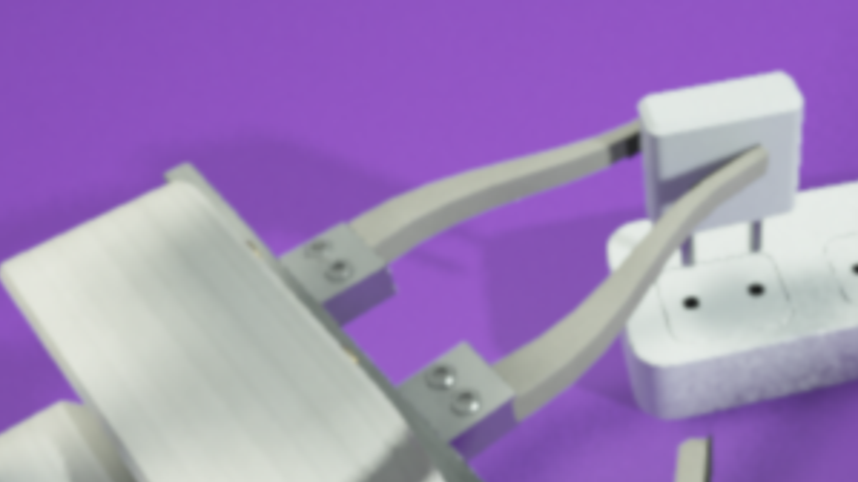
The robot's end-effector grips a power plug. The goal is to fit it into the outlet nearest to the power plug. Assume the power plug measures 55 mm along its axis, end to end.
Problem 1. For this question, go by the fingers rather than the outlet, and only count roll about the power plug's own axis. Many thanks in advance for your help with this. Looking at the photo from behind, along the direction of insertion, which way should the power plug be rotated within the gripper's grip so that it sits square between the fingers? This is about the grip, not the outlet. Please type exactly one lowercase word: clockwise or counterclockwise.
counterclockwise
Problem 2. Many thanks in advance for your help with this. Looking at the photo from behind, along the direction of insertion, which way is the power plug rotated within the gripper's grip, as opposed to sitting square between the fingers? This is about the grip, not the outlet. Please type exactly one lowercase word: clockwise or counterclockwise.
clockwise
